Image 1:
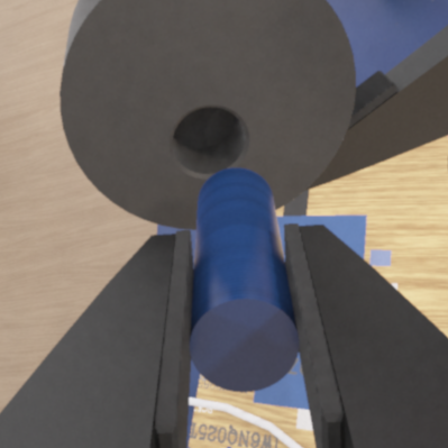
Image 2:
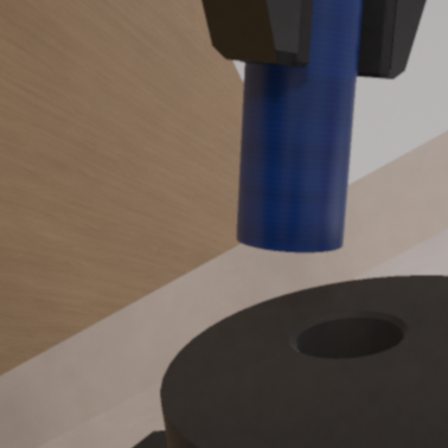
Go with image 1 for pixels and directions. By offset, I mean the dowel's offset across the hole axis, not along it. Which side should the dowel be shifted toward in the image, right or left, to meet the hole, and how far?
Left, 0.8 mm
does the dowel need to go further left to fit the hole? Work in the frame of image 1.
yes
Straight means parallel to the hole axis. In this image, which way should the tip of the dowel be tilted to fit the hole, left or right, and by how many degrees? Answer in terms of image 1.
Left, 7 degrees
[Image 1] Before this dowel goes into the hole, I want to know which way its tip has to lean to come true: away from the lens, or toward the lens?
Toward the lens
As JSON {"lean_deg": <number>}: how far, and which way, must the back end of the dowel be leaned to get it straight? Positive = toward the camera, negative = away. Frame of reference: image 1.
{"lean_deg": -6}
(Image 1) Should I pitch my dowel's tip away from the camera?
No.
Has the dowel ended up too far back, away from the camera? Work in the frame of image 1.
Yes
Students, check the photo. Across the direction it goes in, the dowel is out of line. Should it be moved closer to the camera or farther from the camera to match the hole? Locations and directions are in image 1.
Closer
